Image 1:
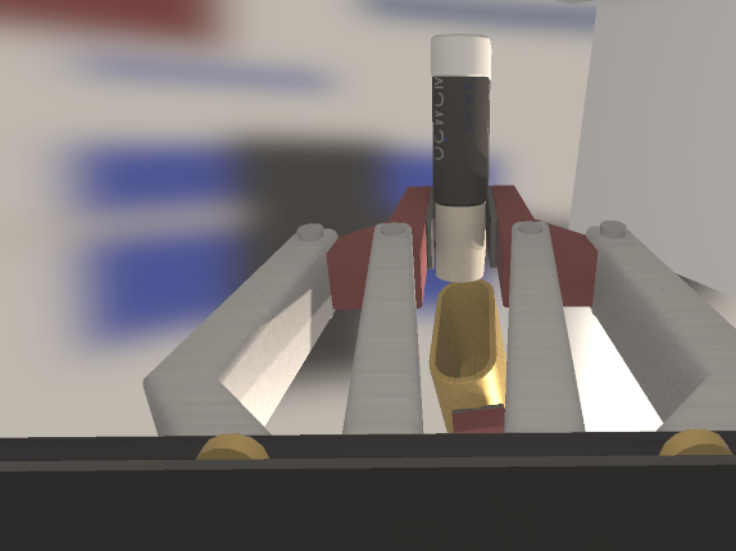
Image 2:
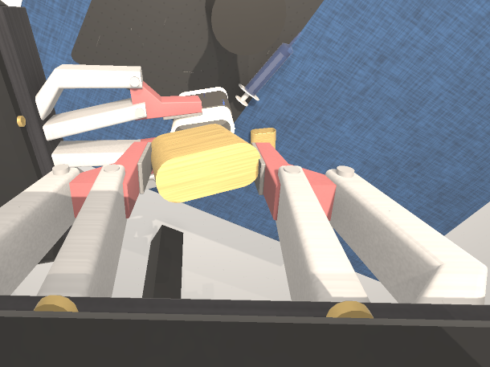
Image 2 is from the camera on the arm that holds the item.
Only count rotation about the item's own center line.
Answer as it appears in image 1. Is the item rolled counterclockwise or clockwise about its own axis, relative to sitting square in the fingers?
clockwise
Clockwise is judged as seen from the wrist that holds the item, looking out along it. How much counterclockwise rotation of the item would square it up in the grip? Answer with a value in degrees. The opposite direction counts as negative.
-9
